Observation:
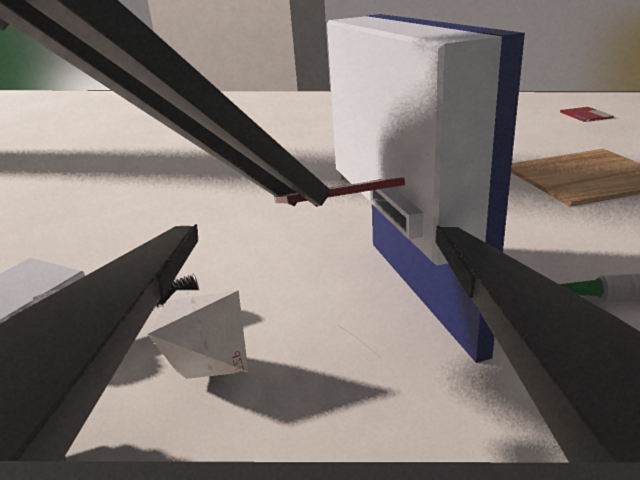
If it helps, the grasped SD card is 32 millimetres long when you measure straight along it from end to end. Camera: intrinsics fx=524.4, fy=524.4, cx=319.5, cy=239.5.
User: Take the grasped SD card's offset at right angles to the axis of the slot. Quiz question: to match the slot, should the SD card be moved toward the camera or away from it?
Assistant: Away from it
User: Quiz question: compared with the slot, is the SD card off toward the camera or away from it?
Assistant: Toward it
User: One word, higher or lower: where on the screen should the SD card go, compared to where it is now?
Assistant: lower
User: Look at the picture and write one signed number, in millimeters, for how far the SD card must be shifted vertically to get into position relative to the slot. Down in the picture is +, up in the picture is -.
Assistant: +7 mm
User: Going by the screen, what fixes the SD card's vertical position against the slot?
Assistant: Bring it lower
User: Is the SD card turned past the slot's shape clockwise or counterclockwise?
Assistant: counterclockwise
